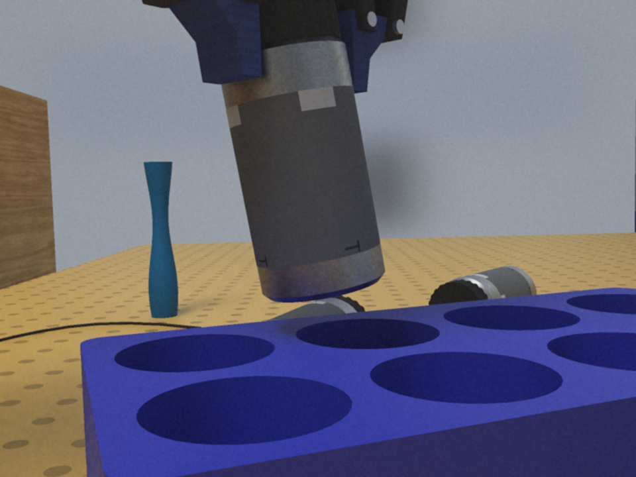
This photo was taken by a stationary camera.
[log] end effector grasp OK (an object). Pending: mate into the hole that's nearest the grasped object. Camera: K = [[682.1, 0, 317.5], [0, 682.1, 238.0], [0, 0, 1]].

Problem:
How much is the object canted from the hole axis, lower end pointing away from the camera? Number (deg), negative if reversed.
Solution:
3
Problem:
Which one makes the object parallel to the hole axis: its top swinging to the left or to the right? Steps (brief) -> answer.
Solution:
Lower end at (324, 287)
50 mm back along its center line: (294, 125)
If it were straight, that would be at (320, 123)
The difference has a component of 25.8 px to the left
At about 3.33 px/mm, that's 25.8 / 3.33 = 7.7 mm
Its top leans asin(7.7 / 50) = 9° that way, so its lower end points to the right
Answer: right
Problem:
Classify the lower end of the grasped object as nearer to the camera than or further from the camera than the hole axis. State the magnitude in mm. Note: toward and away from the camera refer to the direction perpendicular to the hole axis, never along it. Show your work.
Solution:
Lower end at (324, 287), hole at (367, 332)
Gap along the axis ≈ 13.0 mm
Pushed straight in, it lands at (325, 329)
Its miss has a component of 3.6 px further from the camera
Scale that way ≈ 0.69 px/mm
Offset = 3.6 / 0.69 = 5.2 mm
Answer: 5.2 mm further
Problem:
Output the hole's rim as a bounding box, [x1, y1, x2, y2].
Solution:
[295, 318, 439, 349]
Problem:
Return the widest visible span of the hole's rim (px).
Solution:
144
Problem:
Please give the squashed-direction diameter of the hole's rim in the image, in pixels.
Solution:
31
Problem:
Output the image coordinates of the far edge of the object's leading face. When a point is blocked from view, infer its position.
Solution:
(325, 277)
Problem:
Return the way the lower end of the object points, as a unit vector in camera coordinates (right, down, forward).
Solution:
[0.18, 0.98, 0.11]
